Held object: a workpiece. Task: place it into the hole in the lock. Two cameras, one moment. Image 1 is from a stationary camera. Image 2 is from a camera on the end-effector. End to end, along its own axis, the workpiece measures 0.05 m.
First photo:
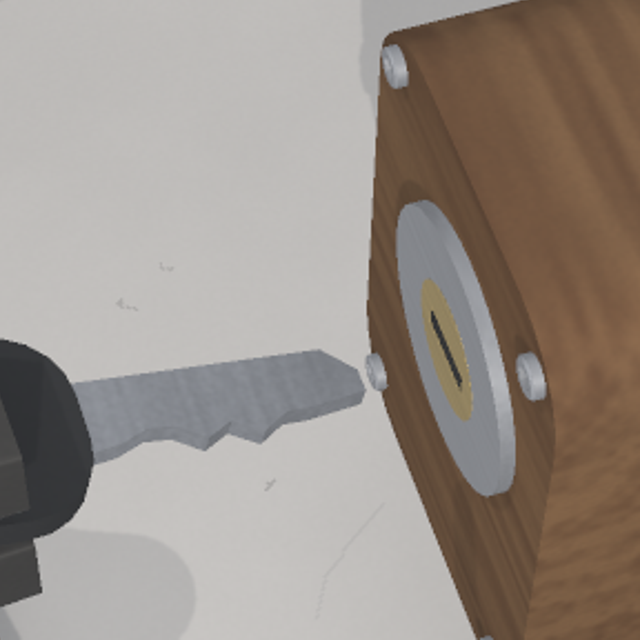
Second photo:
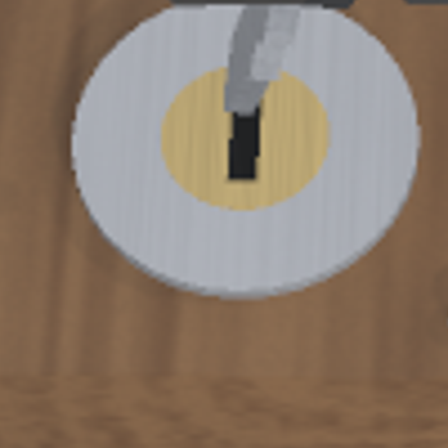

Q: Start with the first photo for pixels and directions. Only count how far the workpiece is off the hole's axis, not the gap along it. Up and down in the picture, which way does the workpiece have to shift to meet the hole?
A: Up

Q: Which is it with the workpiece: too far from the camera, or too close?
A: Too close to the camera, 1 mm.

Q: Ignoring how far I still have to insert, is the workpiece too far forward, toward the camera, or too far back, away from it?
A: It's too far forward.

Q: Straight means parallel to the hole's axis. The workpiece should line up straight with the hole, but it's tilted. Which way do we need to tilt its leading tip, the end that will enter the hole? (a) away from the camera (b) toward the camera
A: b

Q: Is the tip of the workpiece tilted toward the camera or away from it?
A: away

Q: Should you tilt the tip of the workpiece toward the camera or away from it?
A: toward

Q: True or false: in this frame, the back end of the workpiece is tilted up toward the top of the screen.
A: True
